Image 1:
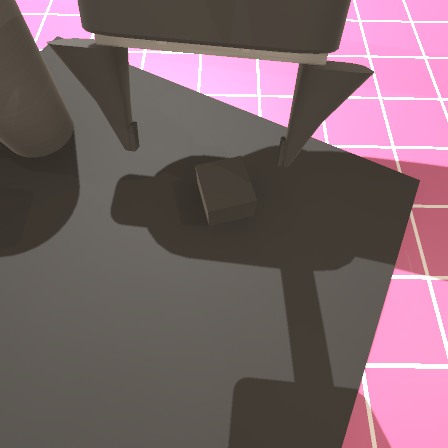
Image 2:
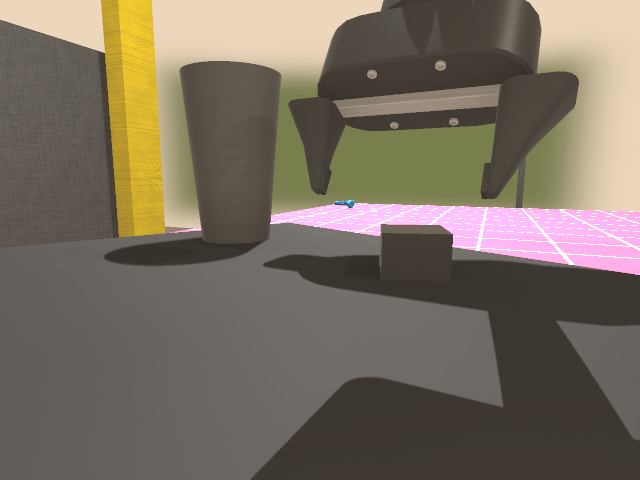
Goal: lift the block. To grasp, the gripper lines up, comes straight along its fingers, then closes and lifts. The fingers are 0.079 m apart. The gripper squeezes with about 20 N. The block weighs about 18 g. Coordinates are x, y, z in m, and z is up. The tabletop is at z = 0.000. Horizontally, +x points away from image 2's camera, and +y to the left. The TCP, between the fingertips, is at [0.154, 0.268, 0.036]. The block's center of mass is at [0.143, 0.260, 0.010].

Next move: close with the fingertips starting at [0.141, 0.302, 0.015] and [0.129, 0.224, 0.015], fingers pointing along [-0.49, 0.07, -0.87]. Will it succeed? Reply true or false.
true
